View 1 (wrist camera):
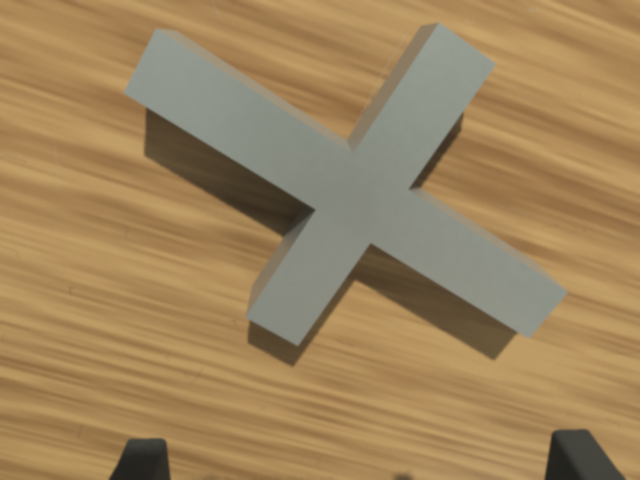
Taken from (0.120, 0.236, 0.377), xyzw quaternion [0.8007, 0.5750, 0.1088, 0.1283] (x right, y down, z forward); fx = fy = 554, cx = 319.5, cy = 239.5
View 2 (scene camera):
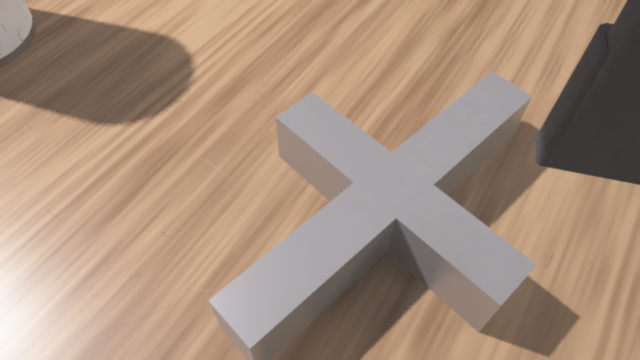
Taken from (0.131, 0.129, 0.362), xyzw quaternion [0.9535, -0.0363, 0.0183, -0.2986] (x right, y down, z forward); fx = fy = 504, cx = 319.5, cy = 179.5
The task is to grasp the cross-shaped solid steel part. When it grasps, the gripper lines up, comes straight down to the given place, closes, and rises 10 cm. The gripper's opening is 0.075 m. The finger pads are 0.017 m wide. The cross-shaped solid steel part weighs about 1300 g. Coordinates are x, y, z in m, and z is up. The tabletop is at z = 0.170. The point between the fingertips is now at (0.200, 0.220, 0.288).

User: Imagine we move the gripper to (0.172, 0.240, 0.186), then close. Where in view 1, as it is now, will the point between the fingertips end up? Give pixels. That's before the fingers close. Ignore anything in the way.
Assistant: (361, 189)

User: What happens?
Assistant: It's held firmly, and lifts cleanly.
